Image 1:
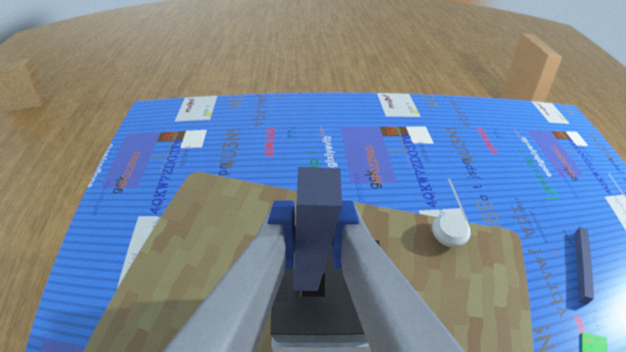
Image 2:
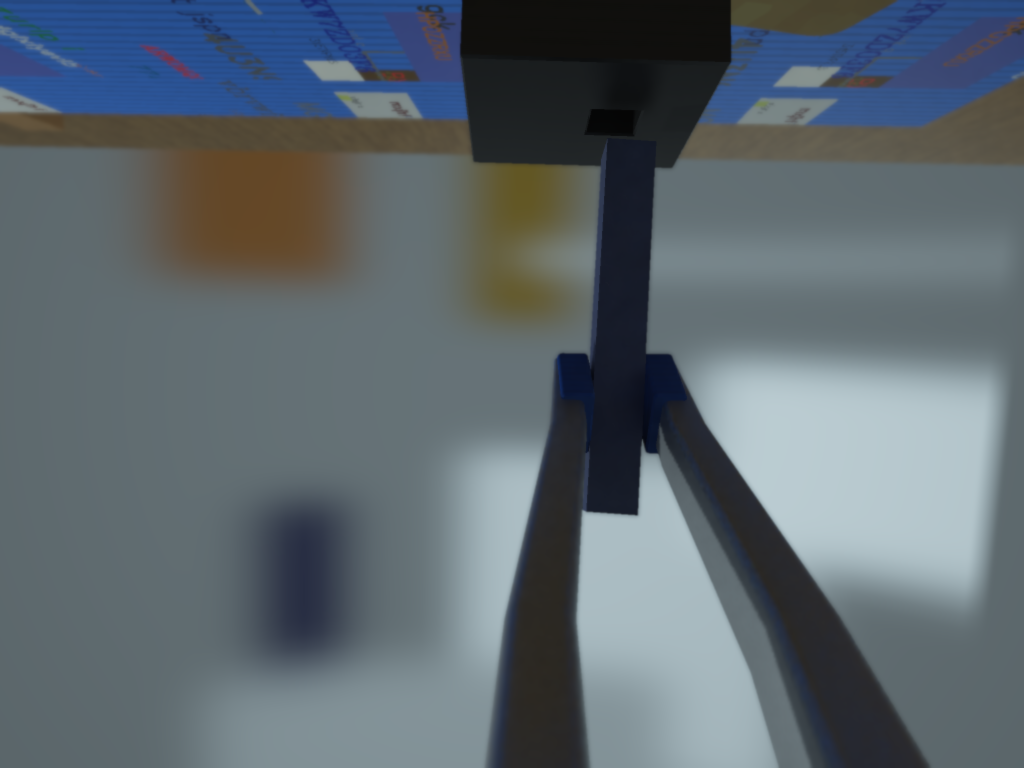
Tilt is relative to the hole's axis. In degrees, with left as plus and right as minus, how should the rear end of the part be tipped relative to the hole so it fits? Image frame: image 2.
-2°

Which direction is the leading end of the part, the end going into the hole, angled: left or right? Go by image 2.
right

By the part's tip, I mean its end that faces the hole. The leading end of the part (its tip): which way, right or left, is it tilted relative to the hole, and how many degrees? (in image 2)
Right, 2°

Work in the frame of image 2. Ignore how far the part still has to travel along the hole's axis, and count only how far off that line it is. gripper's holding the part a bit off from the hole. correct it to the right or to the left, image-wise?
to the left

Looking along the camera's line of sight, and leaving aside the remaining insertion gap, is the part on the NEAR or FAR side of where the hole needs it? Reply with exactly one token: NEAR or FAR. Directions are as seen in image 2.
FAR

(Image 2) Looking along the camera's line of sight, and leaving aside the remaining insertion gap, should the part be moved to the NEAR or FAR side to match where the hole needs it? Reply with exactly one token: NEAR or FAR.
NEAR
